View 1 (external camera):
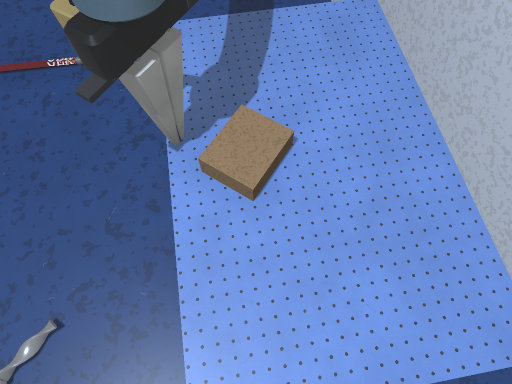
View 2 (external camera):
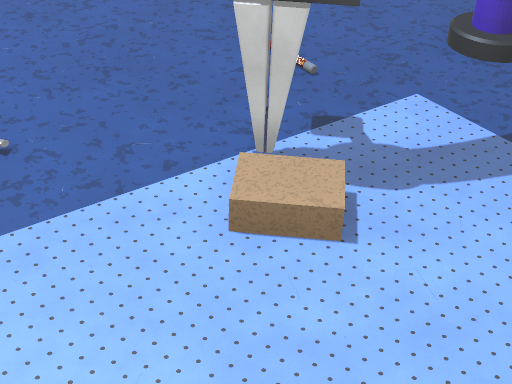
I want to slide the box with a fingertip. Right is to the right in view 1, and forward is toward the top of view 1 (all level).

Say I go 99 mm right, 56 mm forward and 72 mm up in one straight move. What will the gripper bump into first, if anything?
Nothing
